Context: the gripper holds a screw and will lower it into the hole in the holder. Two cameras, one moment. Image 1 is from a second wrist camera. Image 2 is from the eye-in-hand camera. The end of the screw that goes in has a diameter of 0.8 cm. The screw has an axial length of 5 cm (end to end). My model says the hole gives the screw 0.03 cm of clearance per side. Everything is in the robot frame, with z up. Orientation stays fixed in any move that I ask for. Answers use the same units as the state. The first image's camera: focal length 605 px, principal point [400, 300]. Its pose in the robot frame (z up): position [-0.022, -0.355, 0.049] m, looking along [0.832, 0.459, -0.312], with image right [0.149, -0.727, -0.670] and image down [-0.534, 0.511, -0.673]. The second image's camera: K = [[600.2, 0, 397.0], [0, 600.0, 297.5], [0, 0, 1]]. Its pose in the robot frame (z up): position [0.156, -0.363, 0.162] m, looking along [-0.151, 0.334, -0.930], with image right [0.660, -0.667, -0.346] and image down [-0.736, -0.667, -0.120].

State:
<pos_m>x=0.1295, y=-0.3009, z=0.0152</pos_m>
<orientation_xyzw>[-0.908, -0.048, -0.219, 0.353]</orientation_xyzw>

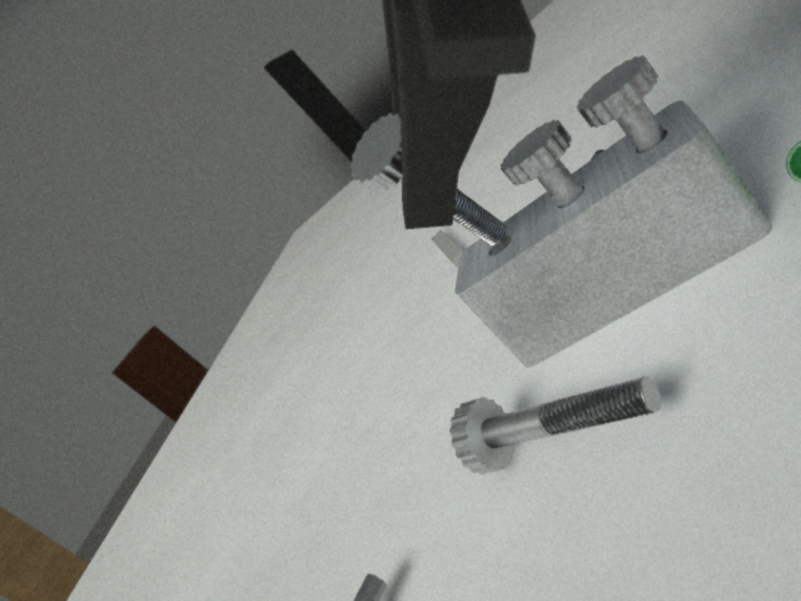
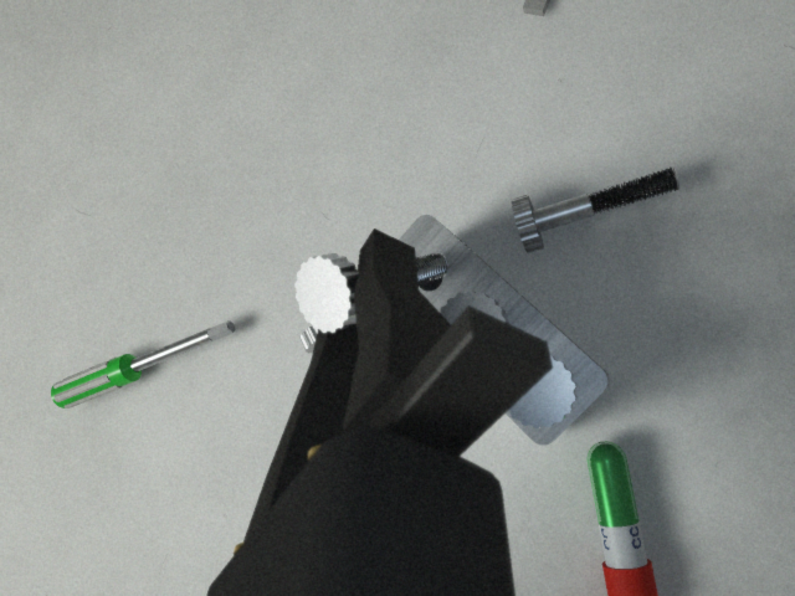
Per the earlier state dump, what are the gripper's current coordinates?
x=0.1295, y=-0.3009, z=0.0152
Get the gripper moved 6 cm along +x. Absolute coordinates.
x=0.1895, y=-0.3009, z=0.0152
